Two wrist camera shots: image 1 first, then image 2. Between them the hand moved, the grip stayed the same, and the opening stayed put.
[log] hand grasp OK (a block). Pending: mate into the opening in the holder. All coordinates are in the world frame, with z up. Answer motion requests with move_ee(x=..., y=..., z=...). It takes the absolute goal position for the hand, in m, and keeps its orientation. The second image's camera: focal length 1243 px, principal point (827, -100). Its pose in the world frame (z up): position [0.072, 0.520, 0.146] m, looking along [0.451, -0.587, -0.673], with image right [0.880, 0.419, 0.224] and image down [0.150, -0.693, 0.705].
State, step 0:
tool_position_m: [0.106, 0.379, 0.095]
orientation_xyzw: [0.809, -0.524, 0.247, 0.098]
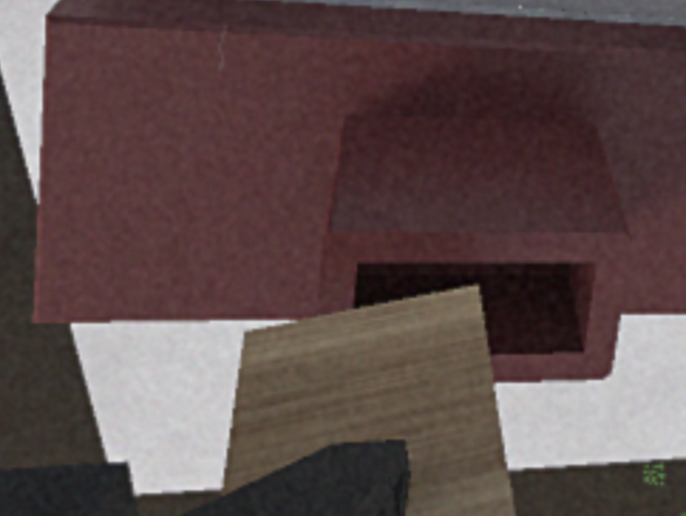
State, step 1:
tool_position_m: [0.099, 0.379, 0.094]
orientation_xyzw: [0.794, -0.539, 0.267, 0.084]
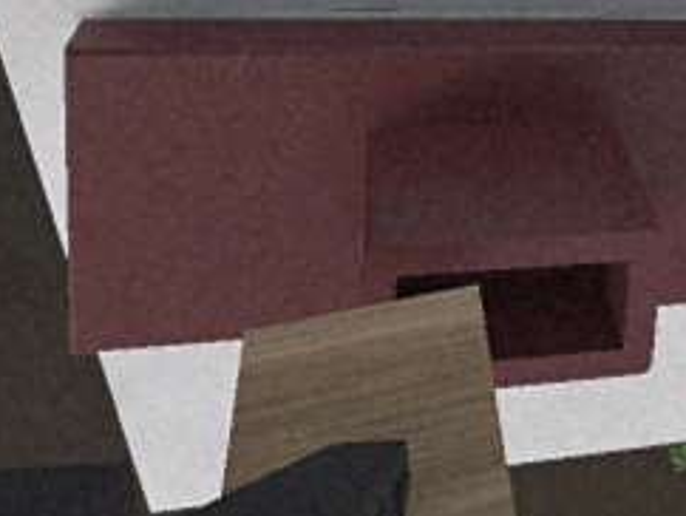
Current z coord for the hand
0.094 m

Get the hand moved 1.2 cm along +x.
move_ee(x=0.111, y=0.379, z=0.094)
